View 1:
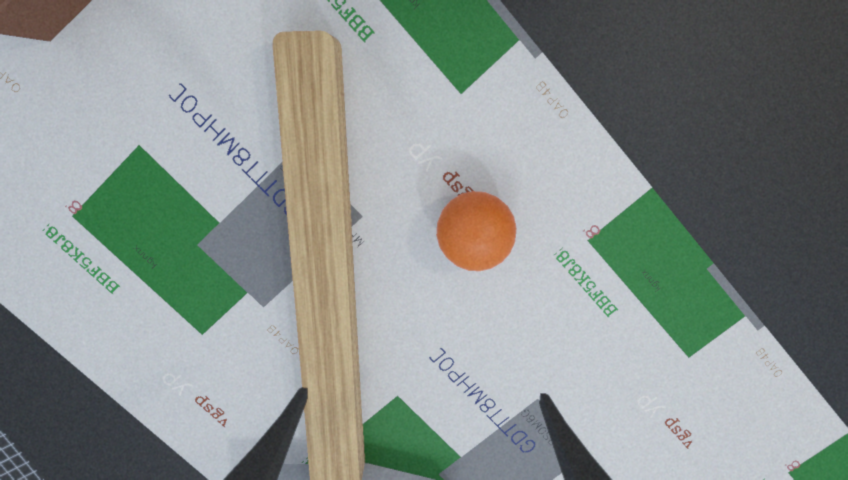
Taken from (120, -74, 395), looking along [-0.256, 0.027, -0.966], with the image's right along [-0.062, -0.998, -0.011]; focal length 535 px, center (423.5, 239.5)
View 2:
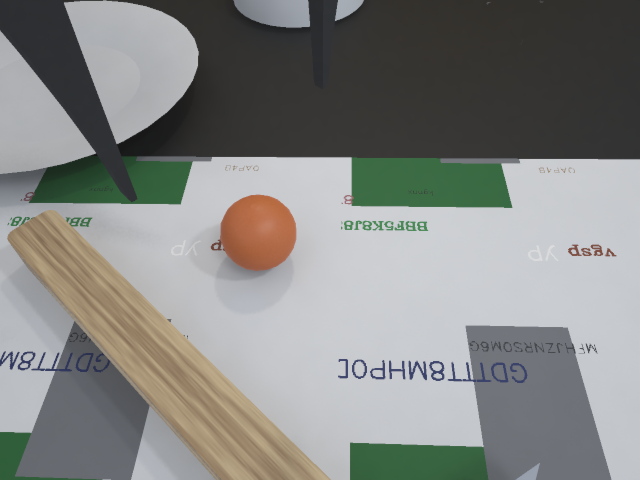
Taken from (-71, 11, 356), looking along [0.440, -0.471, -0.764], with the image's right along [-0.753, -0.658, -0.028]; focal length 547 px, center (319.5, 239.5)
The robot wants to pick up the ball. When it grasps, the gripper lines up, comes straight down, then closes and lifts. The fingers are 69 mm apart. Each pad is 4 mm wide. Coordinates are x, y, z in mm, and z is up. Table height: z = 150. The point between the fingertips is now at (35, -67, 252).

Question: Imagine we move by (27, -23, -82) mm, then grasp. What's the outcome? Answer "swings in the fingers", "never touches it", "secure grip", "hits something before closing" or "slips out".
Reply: secure grip

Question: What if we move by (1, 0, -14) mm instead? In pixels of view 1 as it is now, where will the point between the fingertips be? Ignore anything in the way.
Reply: (423, 368)

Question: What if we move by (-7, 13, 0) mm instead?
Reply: (382, 417)

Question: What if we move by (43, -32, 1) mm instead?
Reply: (529, 250)

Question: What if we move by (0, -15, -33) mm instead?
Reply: (465, 343)

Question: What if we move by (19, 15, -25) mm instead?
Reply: (375, 307)

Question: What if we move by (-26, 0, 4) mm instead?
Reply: (428, 478)

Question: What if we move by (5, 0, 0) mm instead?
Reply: (422, 381)
